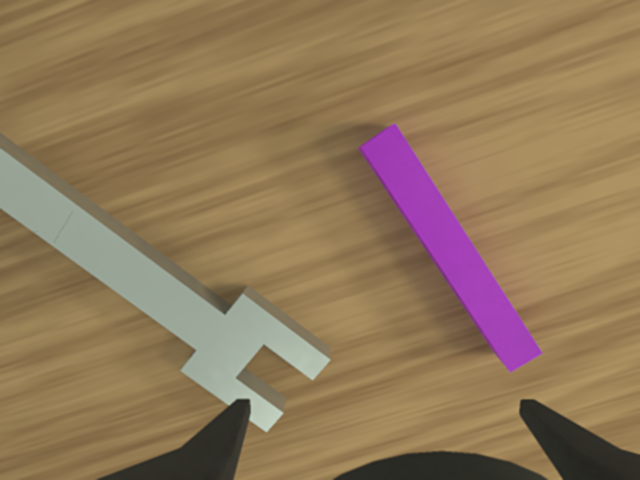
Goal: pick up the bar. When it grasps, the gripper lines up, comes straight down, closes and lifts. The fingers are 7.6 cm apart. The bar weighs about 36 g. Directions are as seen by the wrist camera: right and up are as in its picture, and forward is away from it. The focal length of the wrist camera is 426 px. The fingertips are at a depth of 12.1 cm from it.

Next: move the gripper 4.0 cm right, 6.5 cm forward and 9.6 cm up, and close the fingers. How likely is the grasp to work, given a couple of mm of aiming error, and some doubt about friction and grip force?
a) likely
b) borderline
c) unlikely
c

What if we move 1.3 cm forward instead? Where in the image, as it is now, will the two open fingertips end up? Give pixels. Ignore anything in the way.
[257, 390] and [500, 390]

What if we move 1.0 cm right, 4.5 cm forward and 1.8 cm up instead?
[296, 313] and [491, 313]
